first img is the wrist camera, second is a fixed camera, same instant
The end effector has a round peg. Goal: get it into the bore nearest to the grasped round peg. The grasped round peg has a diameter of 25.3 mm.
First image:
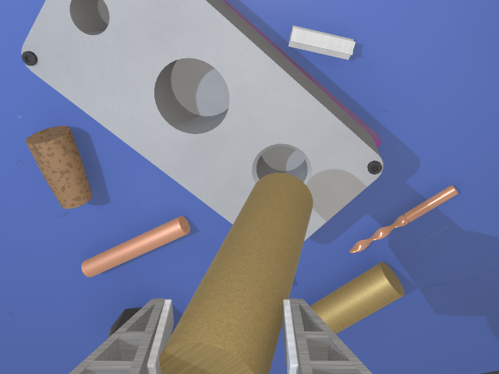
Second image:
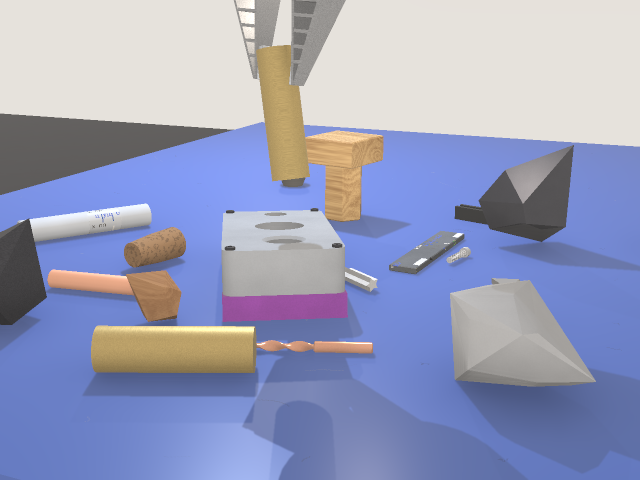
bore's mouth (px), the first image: [281, 171]
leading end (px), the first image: [281, 201]
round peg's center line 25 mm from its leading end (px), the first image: [267, 235]
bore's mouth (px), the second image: [283, 239]
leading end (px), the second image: [291, 179]
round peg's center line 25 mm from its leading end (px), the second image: [286, 141]
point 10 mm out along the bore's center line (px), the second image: [283, 224]
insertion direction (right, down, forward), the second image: [0.01, 0.98, 0.18]
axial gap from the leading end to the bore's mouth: 40 mm
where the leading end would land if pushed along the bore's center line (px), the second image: [291, 238]
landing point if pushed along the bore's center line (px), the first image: [285, 161]
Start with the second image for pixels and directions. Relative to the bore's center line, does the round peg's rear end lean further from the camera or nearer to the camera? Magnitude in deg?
further, 6°
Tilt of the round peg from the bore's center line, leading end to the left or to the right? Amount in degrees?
right, 6°
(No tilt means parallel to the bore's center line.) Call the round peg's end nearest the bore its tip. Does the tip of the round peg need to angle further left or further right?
Further left
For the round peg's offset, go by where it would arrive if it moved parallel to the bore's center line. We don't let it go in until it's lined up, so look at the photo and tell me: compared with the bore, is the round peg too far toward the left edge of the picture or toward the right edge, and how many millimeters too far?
Toward the right edge, 5 mm
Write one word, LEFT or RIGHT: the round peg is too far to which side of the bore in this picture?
RIGHT
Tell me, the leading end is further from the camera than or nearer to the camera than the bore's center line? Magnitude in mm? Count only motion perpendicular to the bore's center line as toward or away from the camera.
further, 3 mm
